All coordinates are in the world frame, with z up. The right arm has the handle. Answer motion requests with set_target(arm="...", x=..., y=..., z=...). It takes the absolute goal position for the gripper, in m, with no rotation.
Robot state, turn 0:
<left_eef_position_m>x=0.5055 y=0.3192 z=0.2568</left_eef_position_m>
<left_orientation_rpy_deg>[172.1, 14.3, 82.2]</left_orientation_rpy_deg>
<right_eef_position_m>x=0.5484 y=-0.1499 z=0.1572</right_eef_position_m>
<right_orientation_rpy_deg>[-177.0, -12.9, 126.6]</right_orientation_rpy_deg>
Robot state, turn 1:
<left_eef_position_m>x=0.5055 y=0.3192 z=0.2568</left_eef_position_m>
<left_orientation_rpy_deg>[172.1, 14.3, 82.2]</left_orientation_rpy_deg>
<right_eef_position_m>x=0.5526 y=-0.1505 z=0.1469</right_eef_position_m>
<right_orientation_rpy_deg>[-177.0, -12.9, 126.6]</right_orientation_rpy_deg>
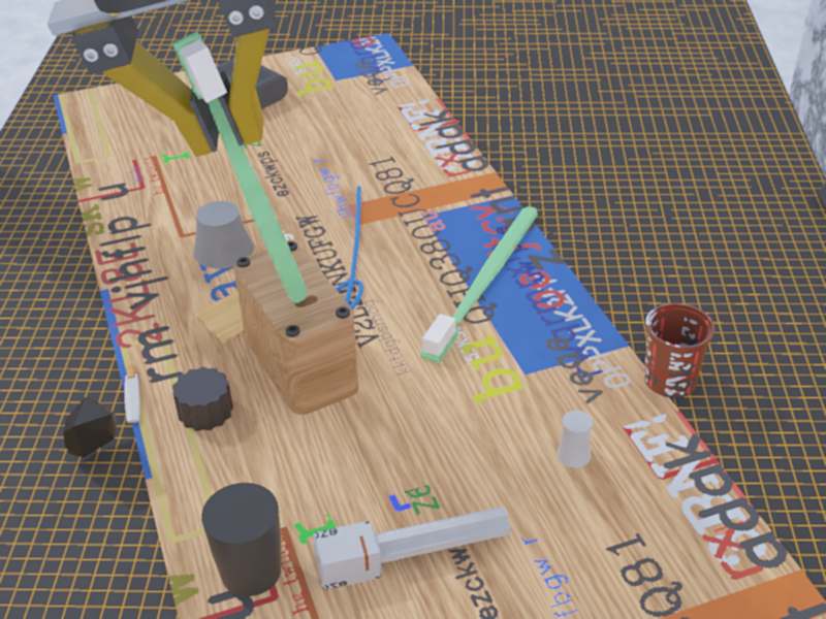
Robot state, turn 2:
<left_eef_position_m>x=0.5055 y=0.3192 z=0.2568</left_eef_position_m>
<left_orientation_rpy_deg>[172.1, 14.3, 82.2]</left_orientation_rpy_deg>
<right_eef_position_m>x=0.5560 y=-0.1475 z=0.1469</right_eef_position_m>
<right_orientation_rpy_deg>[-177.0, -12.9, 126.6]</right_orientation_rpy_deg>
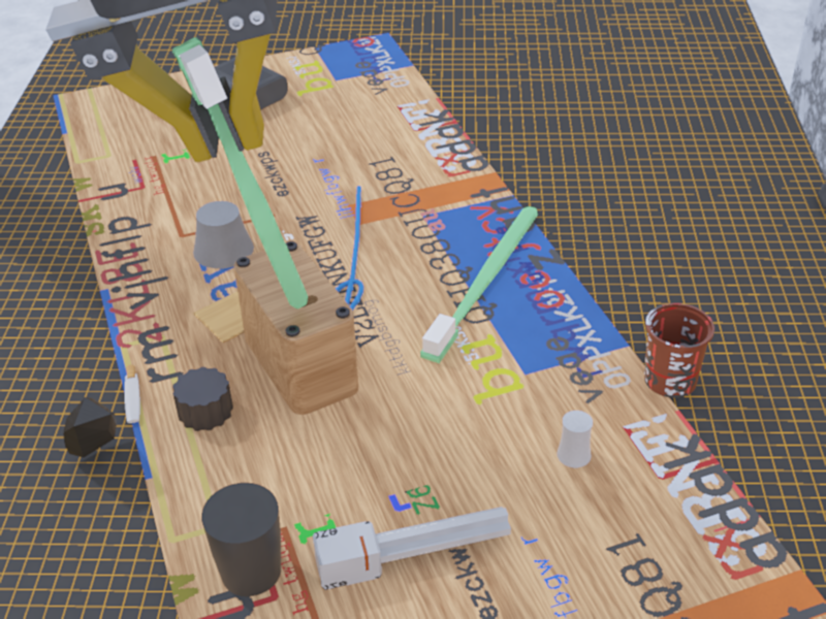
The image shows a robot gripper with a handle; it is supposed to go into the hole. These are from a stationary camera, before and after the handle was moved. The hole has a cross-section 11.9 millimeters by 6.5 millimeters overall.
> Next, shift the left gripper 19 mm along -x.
set_target(arm="left", x=0.4865, y=0.3192, z=0.2568)
